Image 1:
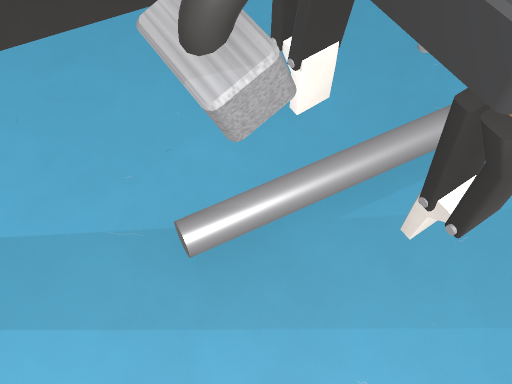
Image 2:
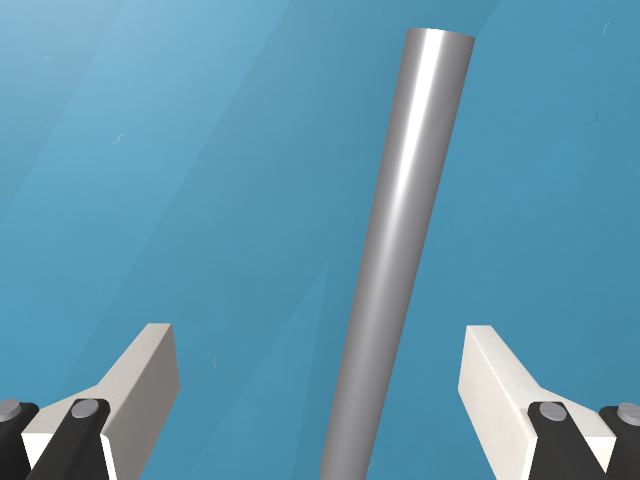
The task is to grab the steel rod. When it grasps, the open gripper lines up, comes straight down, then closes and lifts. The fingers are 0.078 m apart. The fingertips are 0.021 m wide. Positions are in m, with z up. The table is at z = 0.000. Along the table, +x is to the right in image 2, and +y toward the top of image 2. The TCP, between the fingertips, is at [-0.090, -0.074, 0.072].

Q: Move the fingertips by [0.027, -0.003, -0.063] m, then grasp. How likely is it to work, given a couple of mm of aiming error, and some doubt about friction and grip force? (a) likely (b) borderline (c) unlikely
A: b

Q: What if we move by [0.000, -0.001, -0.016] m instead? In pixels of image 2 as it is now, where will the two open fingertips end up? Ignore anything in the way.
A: [192, 328] and [446, 330]

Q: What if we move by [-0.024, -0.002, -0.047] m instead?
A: [149, 285] and [359, 286]

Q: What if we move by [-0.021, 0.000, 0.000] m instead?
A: [101, 357] and [386, 359]

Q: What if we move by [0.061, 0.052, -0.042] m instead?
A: [389, 141] and [632, 143]
